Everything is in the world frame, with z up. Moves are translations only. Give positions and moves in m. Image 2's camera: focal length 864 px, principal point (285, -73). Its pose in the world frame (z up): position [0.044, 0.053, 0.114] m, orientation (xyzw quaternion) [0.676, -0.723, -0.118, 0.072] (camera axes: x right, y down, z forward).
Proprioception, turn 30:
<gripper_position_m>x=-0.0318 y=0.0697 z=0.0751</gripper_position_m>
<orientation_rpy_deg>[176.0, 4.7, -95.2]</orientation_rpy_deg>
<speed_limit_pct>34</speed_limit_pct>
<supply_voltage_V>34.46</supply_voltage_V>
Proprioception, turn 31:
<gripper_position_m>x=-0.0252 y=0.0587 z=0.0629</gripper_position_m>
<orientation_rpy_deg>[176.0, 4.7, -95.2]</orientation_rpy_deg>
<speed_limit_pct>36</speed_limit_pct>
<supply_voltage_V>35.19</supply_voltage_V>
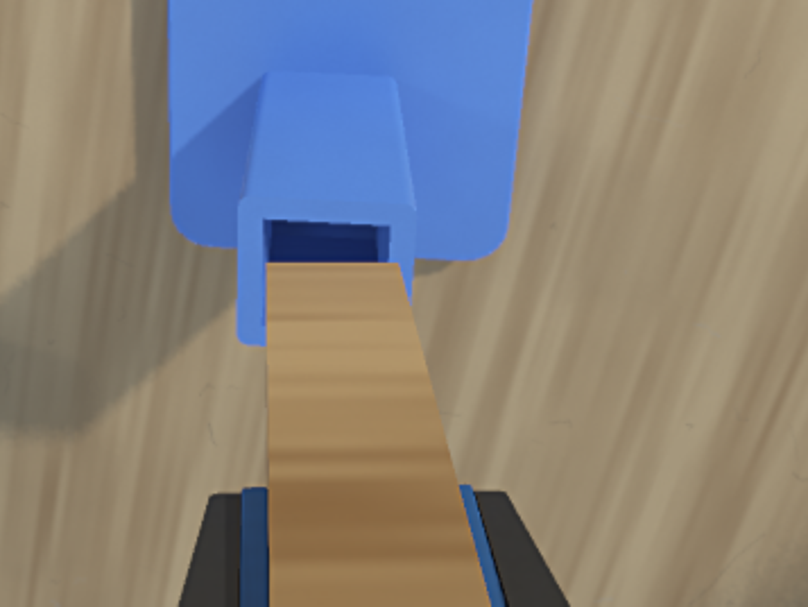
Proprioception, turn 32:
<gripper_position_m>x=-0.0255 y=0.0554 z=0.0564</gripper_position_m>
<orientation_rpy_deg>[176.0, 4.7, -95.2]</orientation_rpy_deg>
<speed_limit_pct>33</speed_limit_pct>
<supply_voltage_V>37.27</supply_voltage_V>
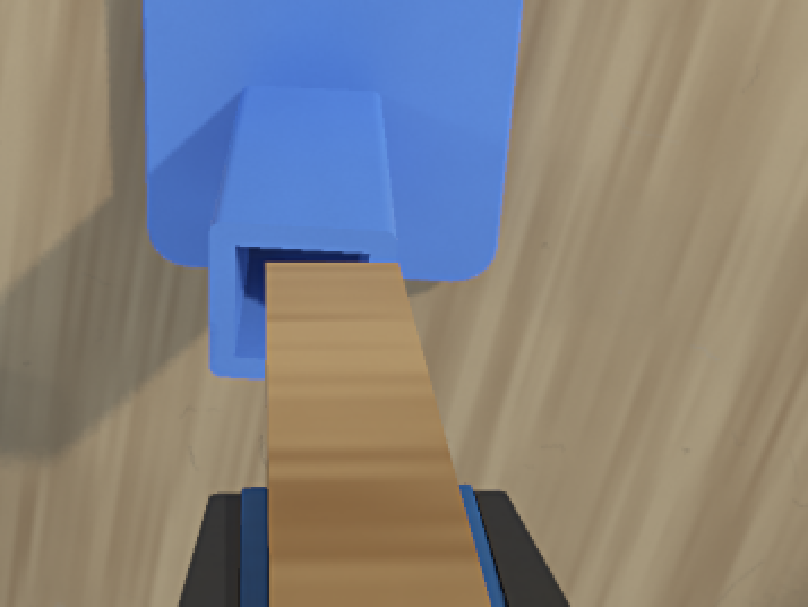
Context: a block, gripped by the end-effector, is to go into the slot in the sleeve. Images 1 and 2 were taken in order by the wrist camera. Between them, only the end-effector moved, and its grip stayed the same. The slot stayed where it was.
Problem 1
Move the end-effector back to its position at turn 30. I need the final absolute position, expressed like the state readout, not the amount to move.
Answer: x=-0.0318 y=0.0697 z=0.0751
